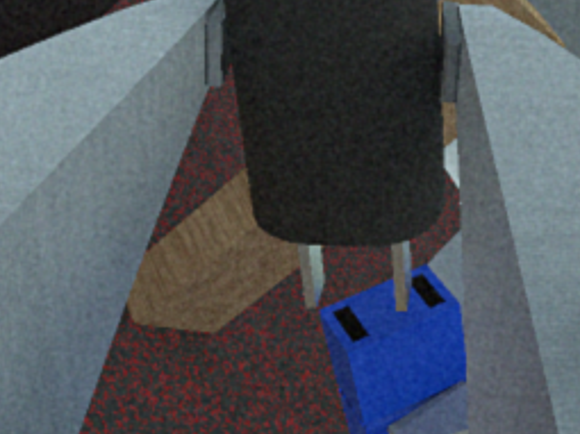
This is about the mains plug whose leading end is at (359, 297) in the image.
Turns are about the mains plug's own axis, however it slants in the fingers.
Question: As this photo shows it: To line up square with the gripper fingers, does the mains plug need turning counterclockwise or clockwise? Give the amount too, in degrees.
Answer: 5.4° counterclockwise
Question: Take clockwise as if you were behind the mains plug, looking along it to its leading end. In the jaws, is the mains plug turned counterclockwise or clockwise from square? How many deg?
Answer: 5.4° clockwise
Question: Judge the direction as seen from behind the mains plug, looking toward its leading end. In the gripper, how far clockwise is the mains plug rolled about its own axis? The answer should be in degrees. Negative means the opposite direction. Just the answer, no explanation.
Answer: 5.4
